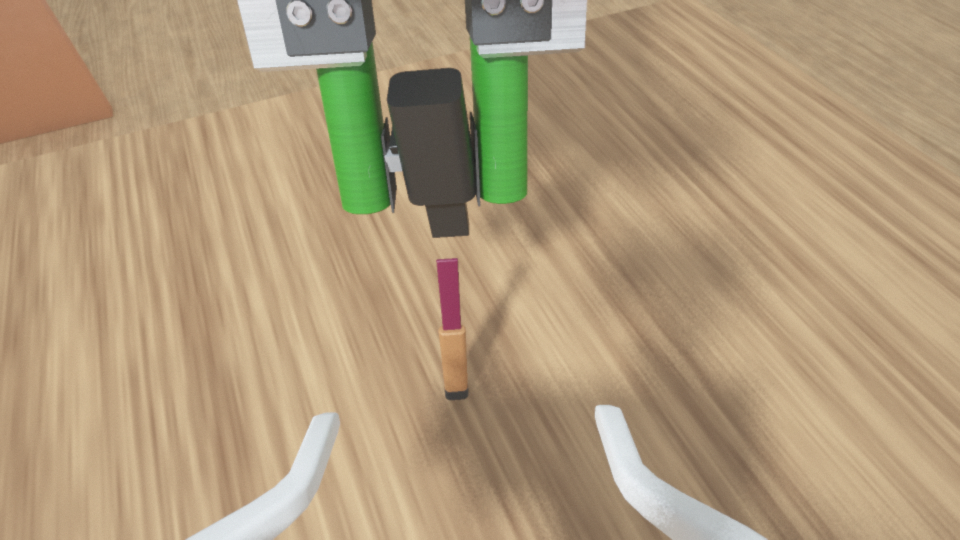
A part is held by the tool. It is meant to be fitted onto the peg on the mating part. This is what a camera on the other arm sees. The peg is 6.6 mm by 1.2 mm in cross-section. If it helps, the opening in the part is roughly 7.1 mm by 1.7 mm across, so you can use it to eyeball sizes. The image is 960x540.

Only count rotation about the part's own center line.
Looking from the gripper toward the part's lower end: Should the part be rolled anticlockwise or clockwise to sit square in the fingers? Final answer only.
anticlockwise
